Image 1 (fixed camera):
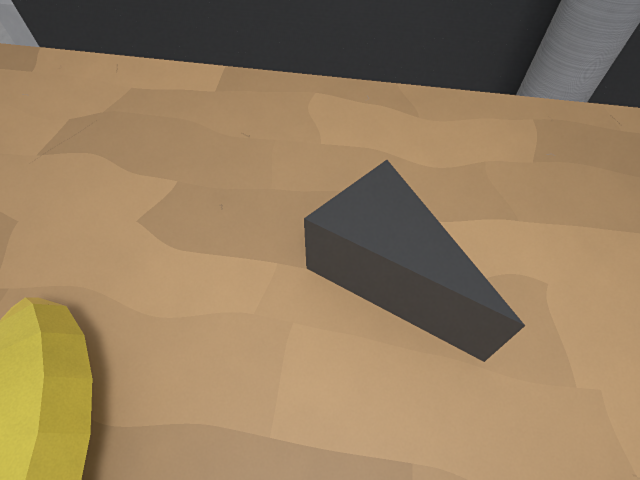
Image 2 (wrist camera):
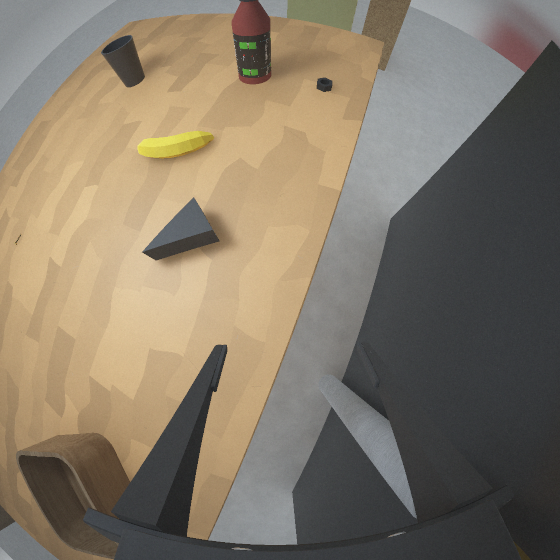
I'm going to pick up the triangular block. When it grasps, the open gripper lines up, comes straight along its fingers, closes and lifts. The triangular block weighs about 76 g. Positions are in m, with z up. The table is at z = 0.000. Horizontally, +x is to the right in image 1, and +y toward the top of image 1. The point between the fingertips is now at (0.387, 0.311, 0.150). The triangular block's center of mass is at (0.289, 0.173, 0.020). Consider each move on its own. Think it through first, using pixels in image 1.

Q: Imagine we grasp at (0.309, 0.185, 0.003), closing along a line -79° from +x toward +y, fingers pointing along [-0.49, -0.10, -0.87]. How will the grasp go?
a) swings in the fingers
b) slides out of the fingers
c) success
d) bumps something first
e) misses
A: Open fingertips: (399, 193) and (453, 324)
Their height above the table: 0.003 m
Way in: a finger hits the triangular block at (476, 324).
Answer: d

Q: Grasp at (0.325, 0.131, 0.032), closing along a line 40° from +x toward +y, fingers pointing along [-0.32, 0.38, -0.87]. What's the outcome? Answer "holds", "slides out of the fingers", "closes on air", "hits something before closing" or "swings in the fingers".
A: Open fingertips: (440, 412) and (569, 274)
Their height above the table: 0.032 m
Way in: clear.
The fingers overlap it by 0.003 m from their tips.
Width at the pads: 0.000 m
Once gripped, the pads press on it about 15° from head-on.
Weight: about 76 g
Center of mass: (390, 253)
The pads can hold that.
Answer: holds
